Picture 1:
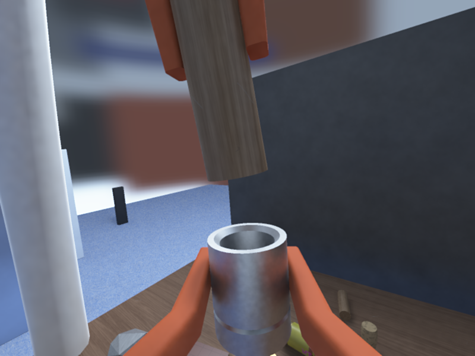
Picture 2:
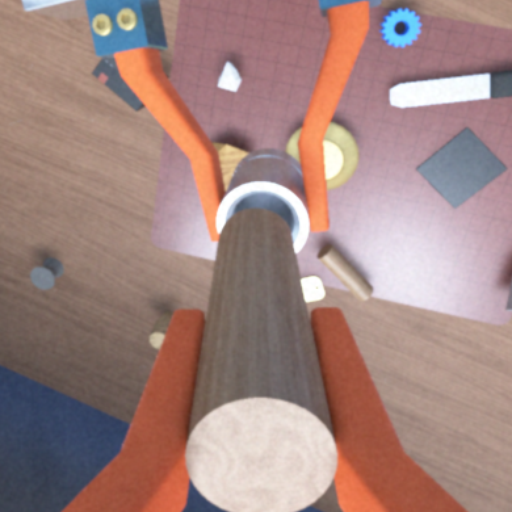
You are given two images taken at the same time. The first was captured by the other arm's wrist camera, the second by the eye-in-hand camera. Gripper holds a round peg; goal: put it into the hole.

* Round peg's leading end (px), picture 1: [237, 174]
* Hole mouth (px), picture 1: [246, 235]
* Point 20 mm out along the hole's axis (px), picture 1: [242, 175]
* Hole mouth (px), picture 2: [262, 224]
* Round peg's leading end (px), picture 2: [255, 243]
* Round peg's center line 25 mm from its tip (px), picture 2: [257, 303]
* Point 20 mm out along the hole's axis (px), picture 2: [255, 262]
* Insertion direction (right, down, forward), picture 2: [0.13, -0.32, 0.94]
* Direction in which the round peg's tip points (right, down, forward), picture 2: [0.03, -0.27, 0.96]
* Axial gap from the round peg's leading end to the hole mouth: 2.1 cm
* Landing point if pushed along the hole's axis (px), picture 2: [262, 206]
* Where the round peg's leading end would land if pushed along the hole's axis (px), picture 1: [242, 242]

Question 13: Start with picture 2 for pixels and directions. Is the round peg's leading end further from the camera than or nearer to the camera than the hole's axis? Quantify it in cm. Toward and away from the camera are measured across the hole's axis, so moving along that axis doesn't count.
Nearer, 0.6 cm

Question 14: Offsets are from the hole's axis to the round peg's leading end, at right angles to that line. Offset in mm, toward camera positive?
6 mm

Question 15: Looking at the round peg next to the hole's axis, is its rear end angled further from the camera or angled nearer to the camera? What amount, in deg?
Nearer, 4°

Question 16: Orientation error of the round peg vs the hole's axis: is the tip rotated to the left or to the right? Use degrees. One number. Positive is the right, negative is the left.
-5

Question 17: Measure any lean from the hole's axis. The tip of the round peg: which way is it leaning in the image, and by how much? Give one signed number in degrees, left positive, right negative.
5°
